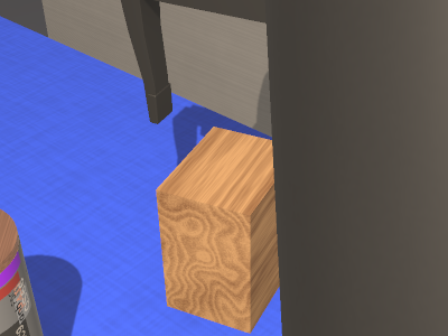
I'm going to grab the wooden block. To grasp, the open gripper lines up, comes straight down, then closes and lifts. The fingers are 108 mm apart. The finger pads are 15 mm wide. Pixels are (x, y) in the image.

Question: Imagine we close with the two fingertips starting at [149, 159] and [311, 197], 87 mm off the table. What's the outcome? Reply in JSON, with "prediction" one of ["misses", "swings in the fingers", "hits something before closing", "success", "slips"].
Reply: {"prediction": "success"}
